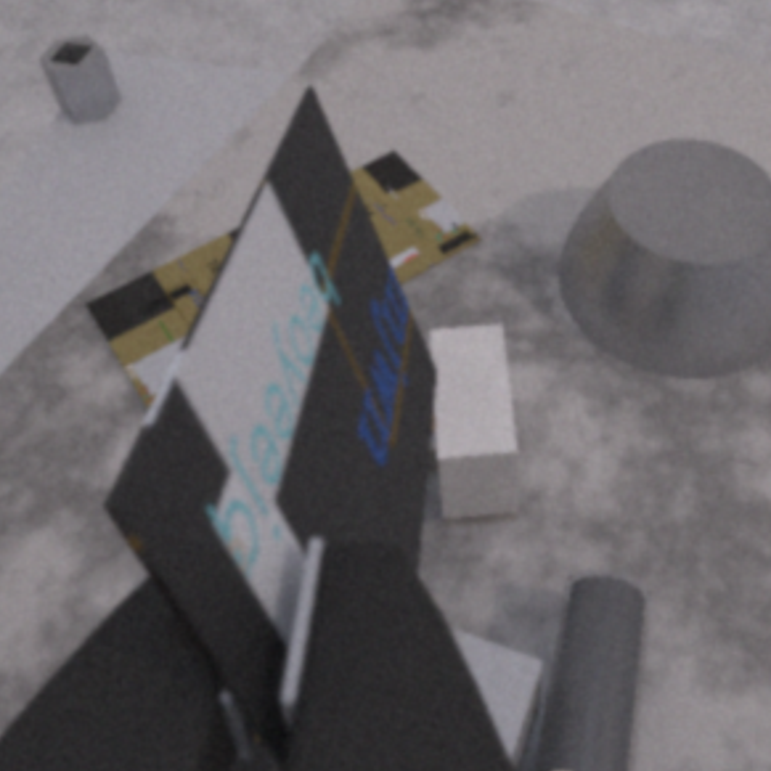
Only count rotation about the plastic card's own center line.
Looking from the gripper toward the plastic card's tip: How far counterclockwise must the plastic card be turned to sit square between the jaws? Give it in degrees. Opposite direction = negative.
-18
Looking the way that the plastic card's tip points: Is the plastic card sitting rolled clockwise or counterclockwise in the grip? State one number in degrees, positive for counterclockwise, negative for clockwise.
18
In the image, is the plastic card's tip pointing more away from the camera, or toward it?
away
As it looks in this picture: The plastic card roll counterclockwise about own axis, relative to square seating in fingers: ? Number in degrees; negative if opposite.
18
